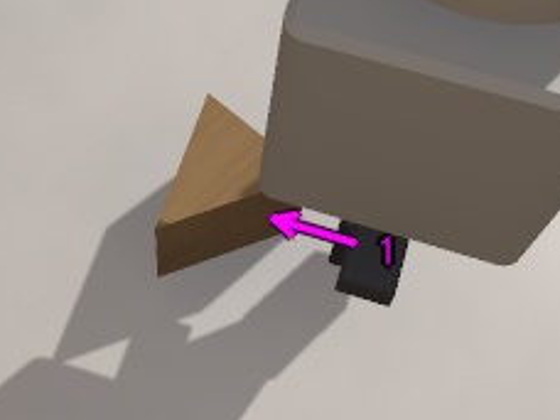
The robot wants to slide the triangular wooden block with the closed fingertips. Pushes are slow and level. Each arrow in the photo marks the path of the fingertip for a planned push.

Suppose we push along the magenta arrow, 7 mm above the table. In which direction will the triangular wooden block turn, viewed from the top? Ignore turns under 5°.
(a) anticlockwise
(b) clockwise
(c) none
a
